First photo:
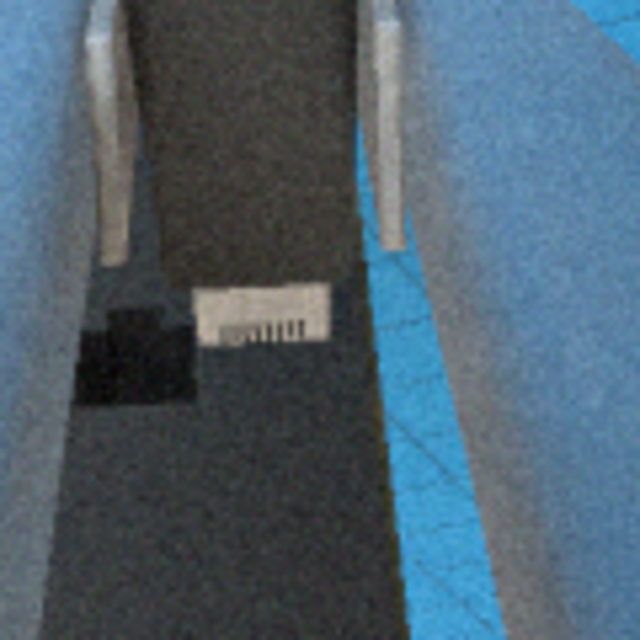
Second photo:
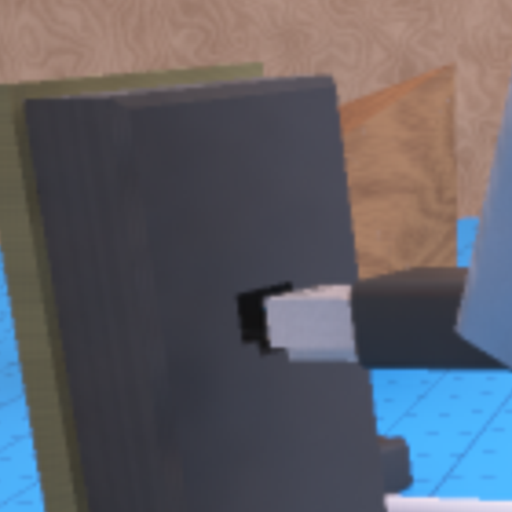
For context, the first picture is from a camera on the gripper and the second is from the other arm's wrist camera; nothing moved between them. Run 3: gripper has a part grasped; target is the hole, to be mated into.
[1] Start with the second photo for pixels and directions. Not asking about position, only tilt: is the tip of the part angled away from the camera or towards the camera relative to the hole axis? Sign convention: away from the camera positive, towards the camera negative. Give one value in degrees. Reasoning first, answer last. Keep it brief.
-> If it were straight, the part would be seen about 51° from end-on
It's seen about 52° from end-on
Its tail end leans 52 - 51 = 1° away from the camera, so its tip points towards the camera
=> -1
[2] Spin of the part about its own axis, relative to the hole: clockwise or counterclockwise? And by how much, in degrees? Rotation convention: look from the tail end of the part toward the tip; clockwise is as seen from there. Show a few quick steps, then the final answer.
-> Across its tip, its midline runs from x=289, y=284 to x=297, y=348
Matched to the hole, that would run from x=289, y=284 to x=298, y=348
So it's rolled about 1° clockwise
=> clockwise, 1°
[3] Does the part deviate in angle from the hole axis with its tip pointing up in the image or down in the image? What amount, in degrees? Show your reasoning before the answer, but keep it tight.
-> Tip at x=293, y=316
20 mm back along its center line: x=418, y=317
If it were straight, that would be at x=417, y=318
The difference has a component of 0.5 px up in the image
At about 7.66 px/mm, that's 0.5 / 7.66 = 0.1 mm
Its tail end leans asin(0.1 / 20) = 0° that way
=> 0°
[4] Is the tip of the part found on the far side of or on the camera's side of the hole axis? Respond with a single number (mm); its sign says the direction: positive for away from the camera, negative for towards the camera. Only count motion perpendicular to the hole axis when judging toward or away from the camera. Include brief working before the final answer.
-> The second photo: tip at x=293, y=316, hole at x=267, y=313
The first photo: tip at x=261, y=306, hole at x=133, y=366
Let g be the gap along the axis, d the offset away from the second photo's camera, and s the offset downward in the second photo
s ≈ 0.4 mm
In the second photo it looks 3.4 mm out along the axis: 0.77 g + 0.63 d = 3.4
In the first photo it looks 12.5 mm across the axis (right is positive): -0.94 d + 0.35 s = 12.5
Solving: g = 15.2 mm, d = -13.1 mm
=> -13.1
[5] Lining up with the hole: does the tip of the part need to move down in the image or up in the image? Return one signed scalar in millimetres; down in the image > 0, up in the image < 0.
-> -0.4
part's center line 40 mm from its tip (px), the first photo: x=245, y=56
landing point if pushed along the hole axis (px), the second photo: x=204, y=315
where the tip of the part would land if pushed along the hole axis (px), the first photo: x=265, y=379
